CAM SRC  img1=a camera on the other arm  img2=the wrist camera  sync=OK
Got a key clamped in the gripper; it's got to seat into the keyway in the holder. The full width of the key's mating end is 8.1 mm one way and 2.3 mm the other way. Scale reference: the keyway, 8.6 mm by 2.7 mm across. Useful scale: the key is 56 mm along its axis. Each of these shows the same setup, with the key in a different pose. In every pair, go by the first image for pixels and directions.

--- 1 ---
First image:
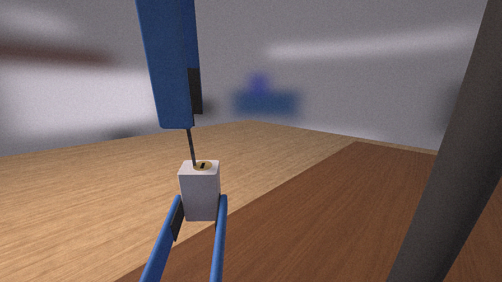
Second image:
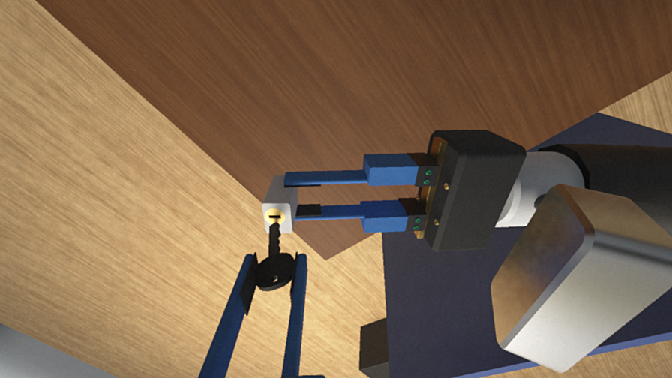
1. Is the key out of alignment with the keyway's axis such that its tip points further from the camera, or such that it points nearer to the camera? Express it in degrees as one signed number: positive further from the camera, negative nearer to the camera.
10
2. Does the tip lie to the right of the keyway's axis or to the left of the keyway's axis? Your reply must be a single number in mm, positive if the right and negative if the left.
-5.5
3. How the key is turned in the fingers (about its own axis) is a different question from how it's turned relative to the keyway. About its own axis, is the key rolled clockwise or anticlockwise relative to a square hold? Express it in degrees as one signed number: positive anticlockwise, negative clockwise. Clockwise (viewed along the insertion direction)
15
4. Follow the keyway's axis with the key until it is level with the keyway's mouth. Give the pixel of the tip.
x=194, y=165

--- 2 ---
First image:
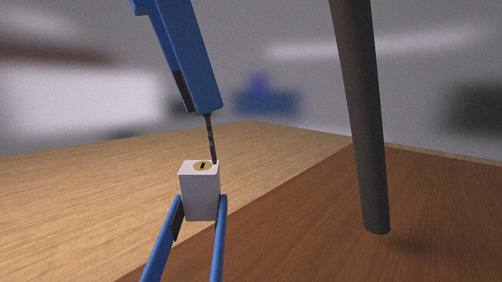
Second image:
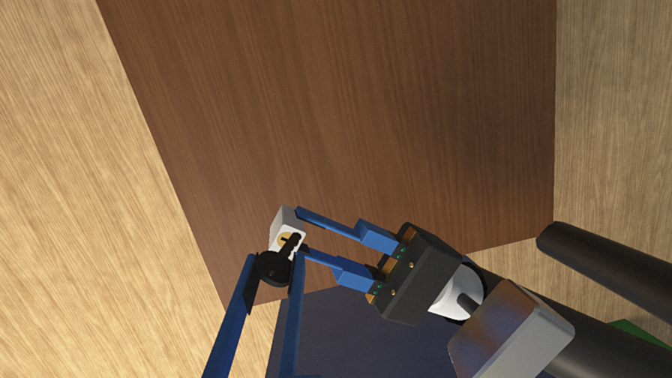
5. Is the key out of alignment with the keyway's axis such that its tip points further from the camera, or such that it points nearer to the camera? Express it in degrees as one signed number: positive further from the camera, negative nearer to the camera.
-21
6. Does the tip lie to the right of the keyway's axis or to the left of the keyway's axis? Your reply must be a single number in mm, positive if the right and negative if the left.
8.6
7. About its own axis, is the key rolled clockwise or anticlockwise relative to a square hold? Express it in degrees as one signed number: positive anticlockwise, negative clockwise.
-29
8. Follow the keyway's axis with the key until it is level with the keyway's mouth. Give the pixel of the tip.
x=215, y=169

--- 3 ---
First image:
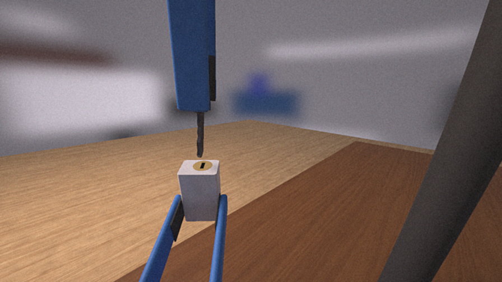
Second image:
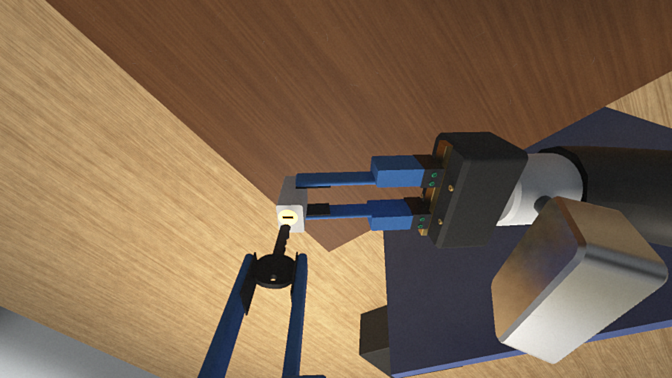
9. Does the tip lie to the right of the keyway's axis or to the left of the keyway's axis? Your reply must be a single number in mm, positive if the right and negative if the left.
-1.2
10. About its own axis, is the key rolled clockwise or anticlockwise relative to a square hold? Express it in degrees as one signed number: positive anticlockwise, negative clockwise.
-9
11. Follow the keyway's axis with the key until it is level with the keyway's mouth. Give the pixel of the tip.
x=200, y=165

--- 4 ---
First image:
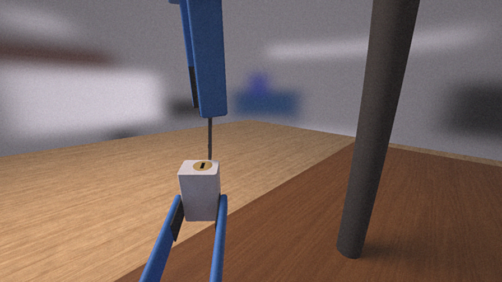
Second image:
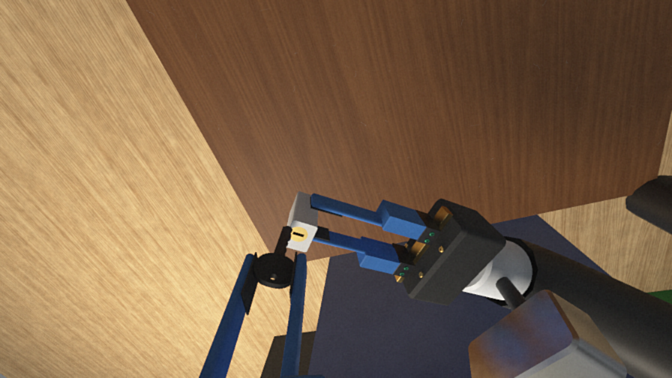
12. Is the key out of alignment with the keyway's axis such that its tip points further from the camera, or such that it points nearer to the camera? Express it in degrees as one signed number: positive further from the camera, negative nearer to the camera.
-3
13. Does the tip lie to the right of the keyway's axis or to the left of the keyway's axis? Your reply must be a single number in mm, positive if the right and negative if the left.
5.7
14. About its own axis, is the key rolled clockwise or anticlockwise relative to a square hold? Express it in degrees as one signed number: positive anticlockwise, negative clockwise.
-19
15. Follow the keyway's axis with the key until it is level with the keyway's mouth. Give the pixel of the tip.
x=210, y=159
